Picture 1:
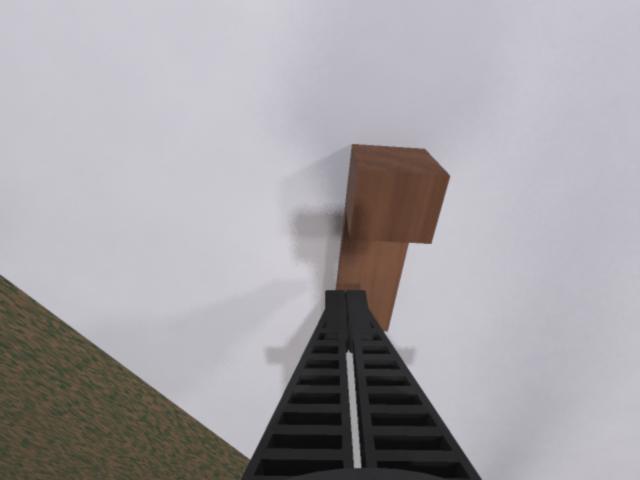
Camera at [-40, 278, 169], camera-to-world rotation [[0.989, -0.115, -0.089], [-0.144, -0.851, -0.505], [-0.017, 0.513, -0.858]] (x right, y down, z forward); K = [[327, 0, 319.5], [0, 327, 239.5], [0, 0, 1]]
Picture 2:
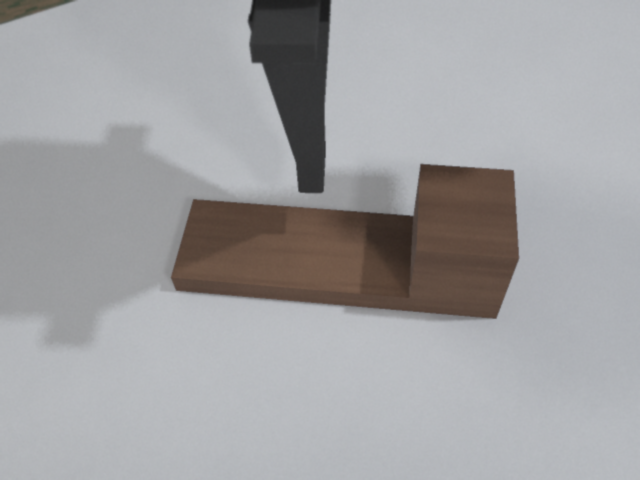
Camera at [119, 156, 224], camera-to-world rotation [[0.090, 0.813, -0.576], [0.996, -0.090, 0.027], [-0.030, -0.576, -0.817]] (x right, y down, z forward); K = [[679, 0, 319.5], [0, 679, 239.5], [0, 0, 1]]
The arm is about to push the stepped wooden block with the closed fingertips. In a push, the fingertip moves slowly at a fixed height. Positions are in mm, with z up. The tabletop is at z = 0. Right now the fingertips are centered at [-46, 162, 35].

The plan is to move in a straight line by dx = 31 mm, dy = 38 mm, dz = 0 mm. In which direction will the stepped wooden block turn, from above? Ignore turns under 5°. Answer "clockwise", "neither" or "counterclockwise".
neither

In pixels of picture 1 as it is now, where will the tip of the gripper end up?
[403, 226]
